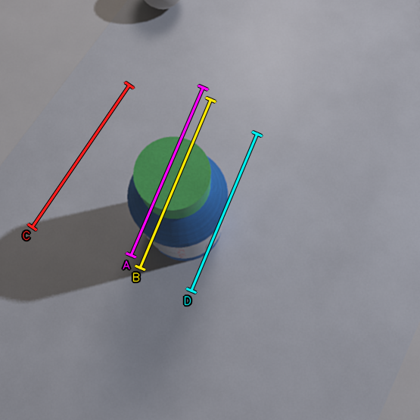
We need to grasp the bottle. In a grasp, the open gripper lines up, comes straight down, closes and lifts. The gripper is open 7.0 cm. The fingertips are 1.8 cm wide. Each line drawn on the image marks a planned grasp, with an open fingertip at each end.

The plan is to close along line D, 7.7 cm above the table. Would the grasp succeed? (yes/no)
no
